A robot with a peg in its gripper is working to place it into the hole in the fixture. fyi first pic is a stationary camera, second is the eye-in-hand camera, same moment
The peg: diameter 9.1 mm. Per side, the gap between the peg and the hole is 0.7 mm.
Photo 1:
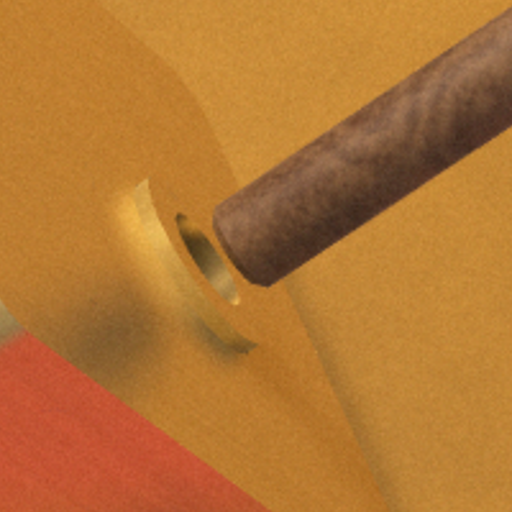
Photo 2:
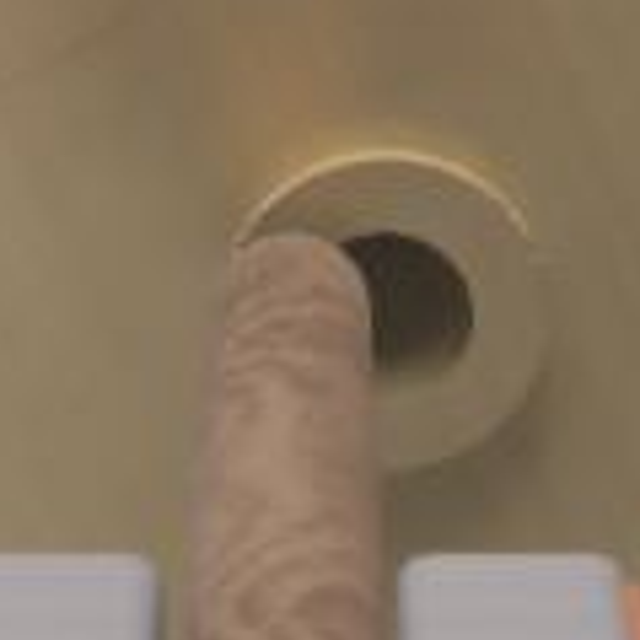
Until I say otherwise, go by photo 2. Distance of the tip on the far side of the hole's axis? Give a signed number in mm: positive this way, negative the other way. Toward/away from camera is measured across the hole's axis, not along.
-2.1
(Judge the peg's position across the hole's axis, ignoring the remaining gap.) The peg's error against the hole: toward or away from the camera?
Toward
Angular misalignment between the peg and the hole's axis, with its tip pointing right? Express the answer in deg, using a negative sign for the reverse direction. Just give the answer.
0
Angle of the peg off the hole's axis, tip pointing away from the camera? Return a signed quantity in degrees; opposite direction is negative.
0
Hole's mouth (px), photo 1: [207, 259]
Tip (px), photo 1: [234, 252]
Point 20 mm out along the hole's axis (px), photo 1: [381, 142]
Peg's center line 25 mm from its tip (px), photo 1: [457, 102]
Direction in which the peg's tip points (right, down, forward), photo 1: [-0.81, 0.52, 0.28]
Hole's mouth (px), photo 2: [384, 317]
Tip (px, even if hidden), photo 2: [290, 305]
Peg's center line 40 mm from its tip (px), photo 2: [285, 572]
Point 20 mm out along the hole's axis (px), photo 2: [392, 435]
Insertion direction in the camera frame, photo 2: [0.00, -0.39, 0.92]
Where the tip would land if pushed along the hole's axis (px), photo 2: [290, 284]
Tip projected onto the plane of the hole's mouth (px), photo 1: [201, 274]
